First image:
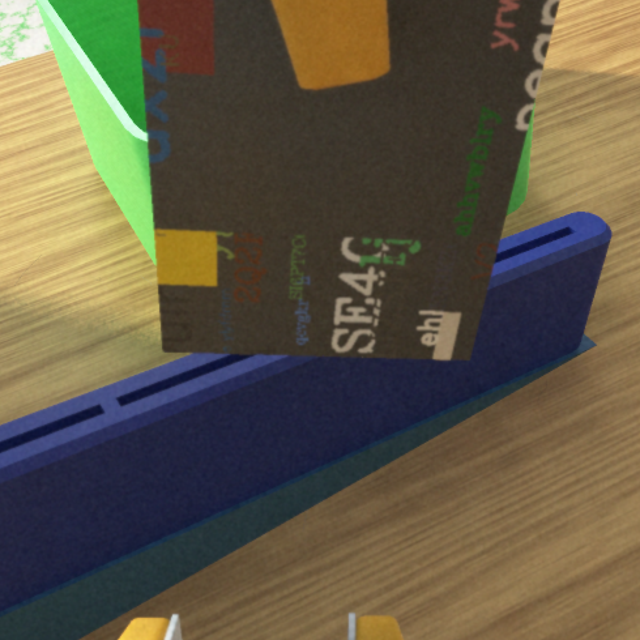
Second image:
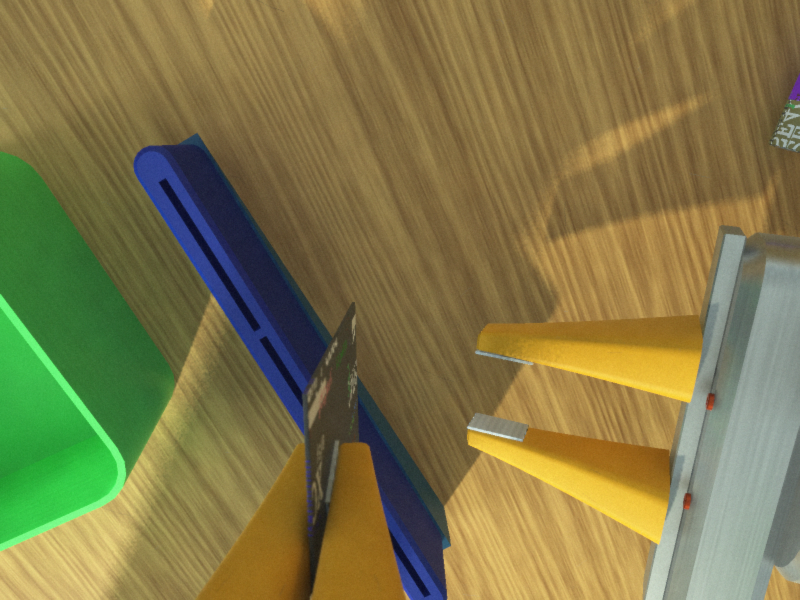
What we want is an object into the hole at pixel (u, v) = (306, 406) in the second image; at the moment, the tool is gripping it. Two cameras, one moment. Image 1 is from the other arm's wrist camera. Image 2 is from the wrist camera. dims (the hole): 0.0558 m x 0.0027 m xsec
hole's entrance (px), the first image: [249, 352]
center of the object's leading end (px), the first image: [319, 355]
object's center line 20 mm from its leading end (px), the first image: [328, 261]
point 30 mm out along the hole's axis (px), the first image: [241, 227]
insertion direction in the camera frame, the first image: [-0.04, 0.69, 0.73]
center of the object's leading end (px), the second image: [356, 386]
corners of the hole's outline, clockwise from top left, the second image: [259, 339], [266, 335], [350, 468], [344, 472]
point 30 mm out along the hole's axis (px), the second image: [291, 447]
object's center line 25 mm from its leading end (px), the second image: [347, 415]
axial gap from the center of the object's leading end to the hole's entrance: 15.8 mm
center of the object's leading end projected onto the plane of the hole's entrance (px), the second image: [359, 368]
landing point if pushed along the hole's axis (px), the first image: [319, 417]
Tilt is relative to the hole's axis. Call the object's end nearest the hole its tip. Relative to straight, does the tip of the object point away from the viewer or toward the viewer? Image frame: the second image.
away
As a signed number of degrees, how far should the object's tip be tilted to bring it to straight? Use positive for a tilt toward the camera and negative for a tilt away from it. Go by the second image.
+3°
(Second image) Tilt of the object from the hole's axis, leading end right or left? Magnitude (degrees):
2° right
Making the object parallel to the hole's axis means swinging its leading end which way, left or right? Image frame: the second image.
left
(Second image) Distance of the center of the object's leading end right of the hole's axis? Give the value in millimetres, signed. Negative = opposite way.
13.9
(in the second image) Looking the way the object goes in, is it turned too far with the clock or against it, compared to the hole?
With it
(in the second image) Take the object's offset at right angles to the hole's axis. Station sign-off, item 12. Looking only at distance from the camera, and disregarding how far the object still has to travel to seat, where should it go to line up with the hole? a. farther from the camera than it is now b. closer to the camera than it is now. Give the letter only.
a
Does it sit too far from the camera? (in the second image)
No.
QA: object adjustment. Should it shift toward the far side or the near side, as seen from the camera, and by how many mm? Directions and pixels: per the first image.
Far side, 18.6 mm
